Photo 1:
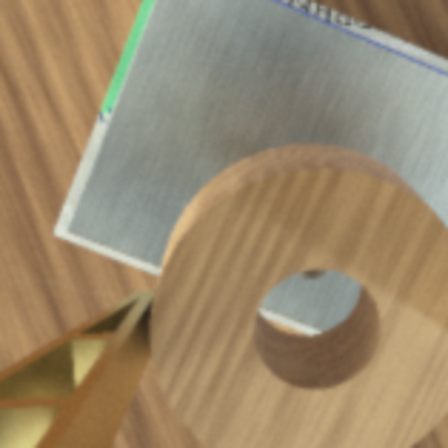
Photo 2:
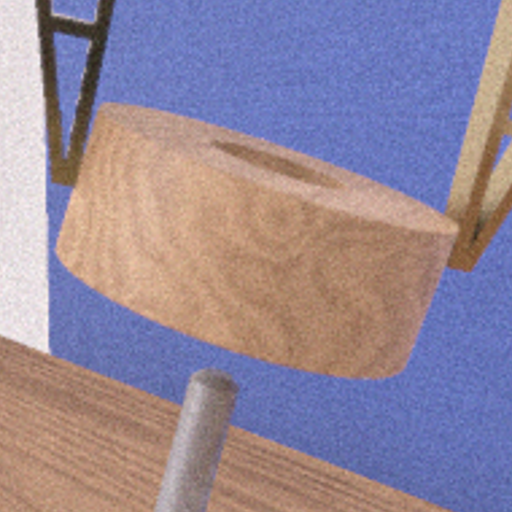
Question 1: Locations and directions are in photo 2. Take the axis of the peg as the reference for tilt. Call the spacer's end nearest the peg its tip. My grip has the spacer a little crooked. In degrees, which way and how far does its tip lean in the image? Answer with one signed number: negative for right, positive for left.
4°
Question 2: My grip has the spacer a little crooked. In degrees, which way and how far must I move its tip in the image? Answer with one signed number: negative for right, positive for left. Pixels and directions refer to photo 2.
-4°
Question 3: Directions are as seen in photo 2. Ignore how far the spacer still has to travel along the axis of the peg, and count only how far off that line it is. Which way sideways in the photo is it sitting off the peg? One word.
left
